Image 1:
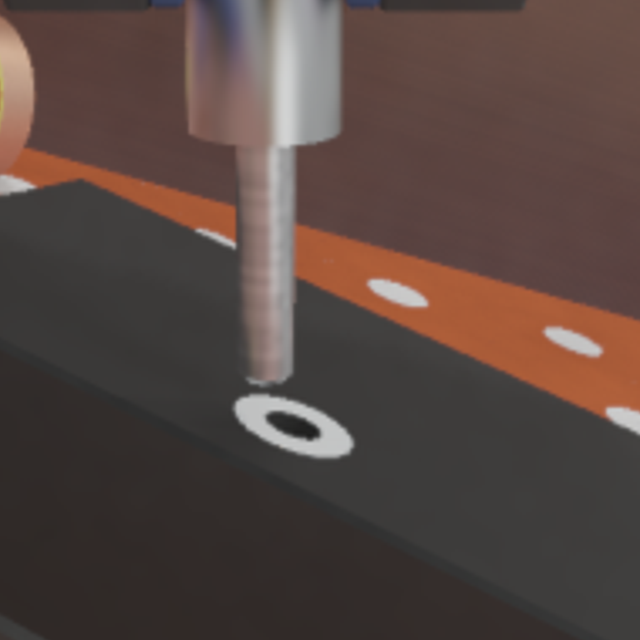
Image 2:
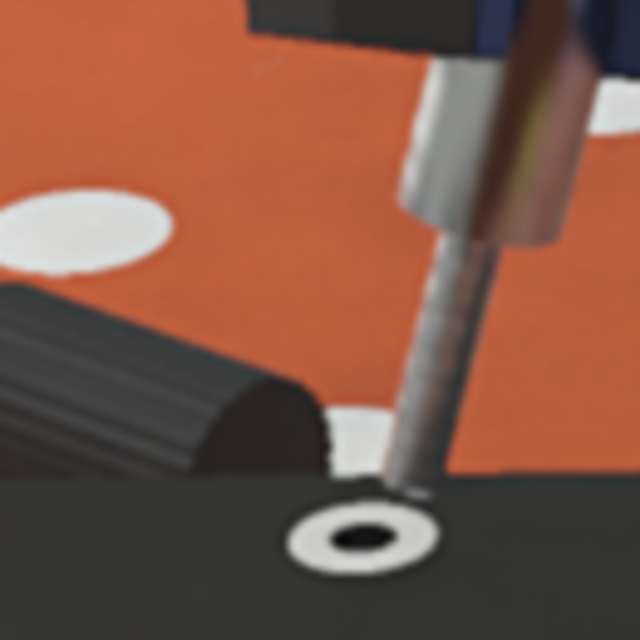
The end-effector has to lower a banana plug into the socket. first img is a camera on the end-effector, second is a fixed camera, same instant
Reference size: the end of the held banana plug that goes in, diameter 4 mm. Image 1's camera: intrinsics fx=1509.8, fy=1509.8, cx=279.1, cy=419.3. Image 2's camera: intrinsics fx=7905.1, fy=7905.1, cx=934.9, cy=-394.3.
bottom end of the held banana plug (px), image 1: (265, 377)
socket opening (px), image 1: (293, 426)
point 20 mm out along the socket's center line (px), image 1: (387, 168)
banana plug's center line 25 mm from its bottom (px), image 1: (264, 21)
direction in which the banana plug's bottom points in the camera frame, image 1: [0.00, 0.92, 0.40]
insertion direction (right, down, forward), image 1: [-0.31, 0.87, 0.37]
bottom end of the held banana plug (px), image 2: (408, 487)
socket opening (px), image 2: (363, 538)
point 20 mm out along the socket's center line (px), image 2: (342, 240)
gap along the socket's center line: 2.9 mm
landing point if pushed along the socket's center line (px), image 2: (411, 529)
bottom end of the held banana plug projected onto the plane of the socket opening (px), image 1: (253, 412)
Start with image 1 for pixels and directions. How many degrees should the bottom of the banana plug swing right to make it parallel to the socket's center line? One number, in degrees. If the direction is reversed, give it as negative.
-18
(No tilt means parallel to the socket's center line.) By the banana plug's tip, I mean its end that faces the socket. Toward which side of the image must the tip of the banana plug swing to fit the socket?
Left
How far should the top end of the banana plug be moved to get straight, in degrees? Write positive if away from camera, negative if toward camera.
+3°
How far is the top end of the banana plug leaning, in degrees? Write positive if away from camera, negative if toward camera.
-3°
